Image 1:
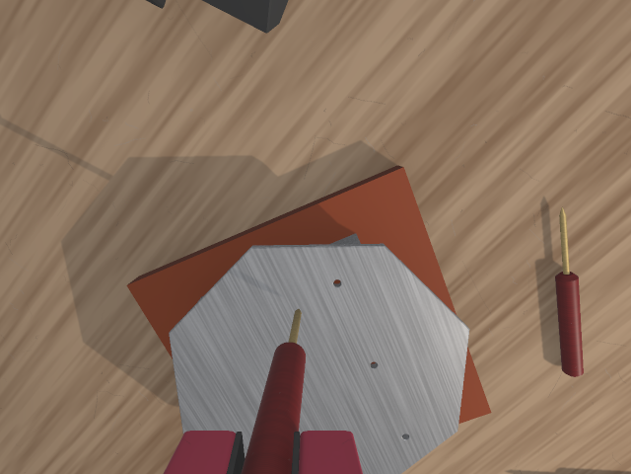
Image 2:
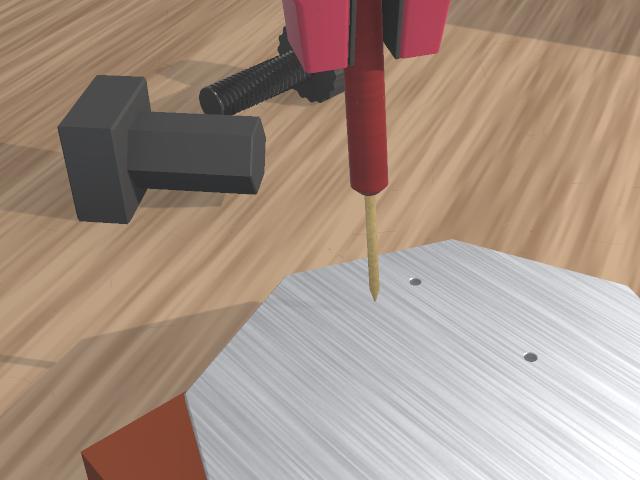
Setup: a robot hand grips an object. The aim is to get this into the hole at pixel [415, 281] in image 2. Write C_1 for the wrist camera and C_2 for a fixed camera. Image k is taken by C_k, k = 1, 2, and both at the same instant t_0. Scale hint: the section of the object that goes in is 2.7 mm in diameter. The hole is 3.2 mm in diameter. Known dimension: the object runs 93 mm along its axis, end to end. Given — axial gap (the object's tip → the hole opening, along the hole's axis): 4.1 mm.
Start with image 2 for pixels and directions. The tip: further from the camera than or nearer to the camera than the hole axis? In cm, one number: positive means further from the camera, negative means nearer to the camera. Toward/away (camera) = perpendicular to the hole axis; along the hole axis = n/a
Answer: -1.4
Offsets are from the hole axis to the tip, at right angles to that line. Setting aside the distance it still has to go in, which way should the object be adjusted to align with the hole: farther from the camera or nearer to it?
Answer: Farther
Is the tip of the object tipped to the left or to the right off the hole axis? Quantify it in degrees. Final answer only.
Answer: right, 3°
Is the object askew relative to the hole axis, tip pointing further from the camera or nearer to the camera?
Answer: nearer
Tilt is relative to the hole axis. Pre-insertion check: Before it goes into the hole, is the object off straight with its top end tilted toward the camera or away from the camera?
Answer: Its top end is tilted 4° away from the camera.
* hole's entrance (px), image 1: [337, 283]
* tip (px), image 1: [298, 308]
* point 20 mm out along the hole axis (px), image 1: [340, 306]
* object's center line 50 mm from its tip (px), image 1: [284, 386]
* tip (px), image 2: [375, 301]
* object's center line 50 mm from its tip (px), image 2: [366, 131]
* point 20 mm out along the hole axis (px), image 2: [418, 223]
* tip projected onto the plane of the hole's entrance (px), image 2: [374, 312]
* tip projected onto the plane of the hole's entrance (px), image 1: [299, 304]
